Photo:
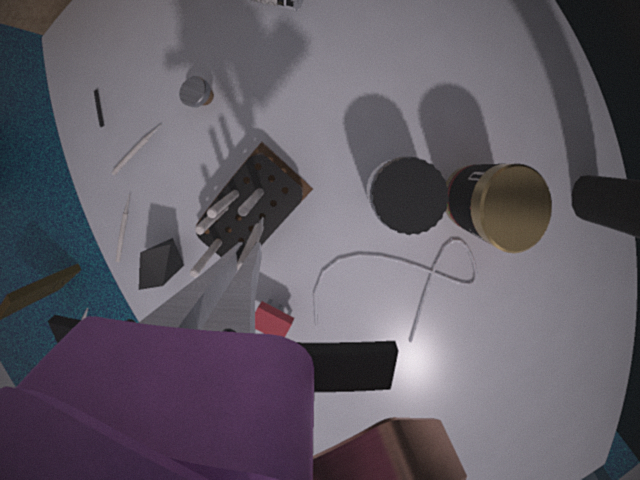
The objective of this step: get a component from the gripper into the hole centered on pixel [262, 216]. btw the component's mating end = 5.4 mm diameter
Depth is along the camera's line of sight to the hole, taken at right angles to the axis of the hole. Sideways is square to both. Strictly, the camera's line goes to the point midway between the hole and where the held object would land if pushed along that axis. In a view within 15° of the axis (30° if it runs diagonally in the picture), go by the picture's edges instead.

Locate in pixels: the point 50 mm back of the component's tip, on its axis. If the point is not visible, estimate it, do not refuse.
(253,239)
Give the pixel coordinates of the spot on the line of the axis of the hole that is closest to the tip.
(257,223)
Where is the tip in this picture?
(263,218)
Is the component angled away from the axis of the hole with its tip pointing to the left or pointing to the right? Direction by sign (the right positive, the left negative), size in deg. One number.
-2
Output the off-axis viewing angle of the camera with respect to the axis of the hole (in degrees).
18°
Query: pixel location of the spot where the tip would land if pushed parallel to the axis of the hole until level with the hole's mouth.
(267,211)
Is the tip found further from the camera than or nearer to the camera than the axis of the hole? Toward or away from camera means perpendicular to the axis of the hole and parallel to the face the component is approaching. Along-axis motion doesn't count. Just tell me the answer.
Nearer
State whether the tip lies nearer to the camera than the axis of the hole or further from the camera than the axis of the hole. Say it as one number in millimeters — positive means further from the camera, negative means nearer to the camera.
-6
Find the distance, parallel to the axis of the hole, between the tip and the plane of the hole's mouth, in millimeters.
Hard to tell at this size: about 11 to 39 mm. A closer look would settle it.
